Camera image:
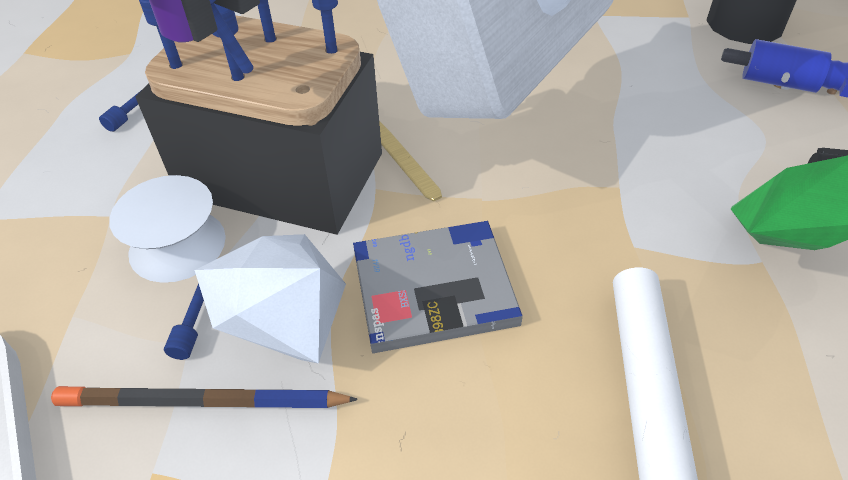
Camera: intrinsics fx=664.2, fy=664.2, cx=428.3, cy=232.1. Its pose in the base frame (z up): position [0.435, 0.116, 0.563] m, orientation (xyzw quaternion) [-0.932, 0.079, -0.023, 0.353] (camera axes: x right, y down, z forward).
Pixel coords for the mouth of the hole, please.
[302, 89]

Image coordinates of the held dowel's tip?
[248, 70]

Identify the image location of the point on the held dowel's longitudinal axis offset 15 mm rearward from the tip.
[227, 36]

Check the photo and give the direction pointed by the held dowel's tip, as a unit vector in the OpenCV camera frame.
[0.31, 0.62, 0.72]

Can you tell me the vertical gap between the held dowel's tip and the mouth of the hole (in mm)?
13.8

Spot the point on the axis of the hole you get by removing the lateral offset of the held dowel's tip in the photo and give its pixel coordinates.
[297, 59]

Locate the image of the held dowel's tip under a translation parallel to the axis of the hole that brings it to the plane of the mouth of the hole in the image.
[256, 101]

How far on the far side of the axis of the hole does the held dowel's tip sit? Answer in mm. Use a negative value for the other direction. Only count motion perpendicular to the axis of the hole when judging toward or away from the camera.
-2.2

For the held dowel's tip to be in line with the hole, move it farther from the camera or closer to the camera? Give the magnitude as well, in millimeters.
2.2 mm farther

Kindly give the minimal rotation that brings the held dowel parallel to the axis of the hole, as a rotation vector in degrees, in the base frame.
[2, 17, 0]

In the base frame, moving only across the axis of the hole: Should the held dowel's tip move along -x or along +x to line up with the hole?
+x

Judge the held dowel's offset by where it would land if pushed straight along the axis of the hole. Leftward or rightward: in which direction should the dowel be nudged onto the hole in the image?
Rightward

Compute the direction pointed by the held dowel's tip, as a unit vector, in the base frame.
[0.30, -0.04, -0.95]

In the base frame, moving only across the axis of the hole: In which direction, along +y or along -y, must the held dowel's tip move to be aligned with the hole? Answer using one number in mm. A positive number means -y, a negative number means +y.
-4.2

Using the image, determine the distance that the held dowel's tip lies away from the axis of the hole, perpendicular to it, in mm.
18.3
